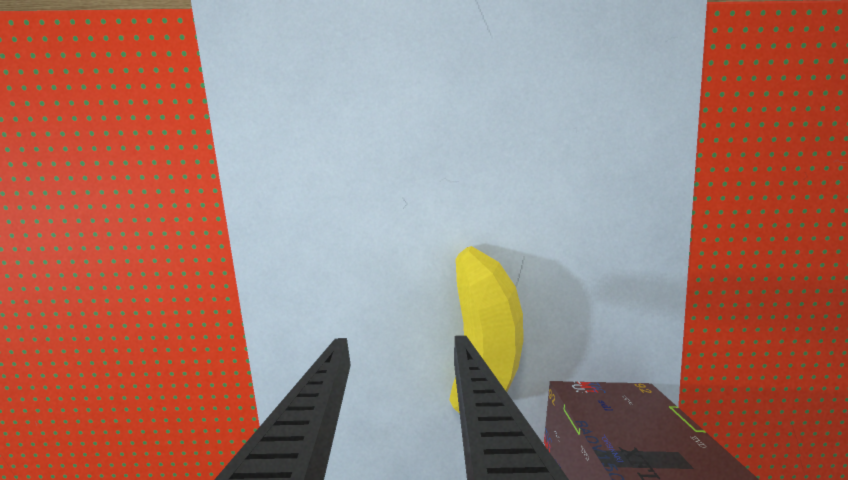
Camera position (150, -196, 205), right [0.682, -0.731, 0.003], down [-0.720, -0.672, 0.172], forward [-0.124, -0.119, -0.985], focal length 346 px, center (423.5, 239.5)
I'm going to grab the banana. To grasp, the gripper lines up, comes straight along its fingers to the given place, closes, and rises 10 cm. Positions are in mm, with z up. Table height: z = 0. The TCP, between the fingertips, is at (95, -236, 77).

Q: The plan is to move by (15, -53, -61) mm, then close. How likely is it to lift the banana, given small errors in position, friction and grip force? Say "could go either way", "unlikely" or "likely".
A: could go either way
